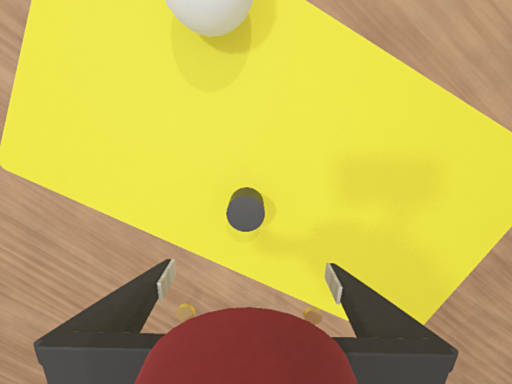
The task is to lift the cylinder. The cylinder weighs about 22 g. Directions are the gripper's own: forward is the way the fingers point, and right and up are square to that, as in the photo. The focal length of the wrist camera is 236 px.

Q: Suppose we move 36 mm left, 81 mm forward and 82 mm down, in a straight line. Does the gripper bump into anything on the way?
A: No.

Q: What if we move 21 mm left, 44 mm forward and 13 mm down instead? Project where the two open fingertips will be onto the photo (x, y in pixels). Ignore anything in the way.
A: [166, 244] and [274, 247]

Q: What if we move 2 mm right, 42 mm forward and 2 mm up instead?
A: [199, 228] and [311, 231]

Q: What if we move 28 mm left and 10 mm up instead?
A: [116, 247] and [270, 251]

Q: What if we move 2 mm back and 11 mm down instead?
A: [175, 287] and [323, 290]
